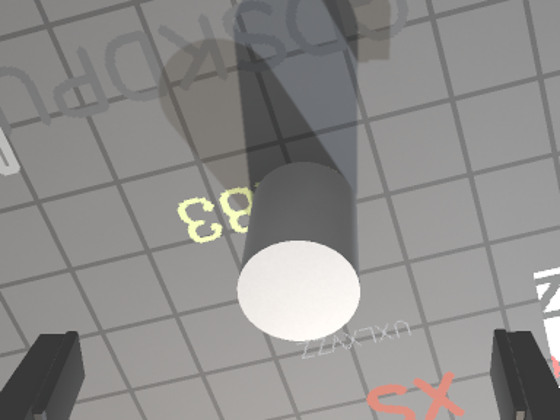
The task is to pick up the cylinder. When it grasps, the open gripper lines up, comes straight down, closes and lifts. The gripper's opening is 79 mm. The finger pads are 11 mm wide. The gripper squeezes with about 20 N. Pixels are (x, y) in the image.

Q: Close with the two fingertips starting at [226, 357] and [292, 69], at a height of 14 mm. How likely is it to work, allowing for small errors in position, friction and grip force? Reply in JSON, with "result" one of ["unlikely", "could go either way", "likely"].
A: {"result": "could go either way"}
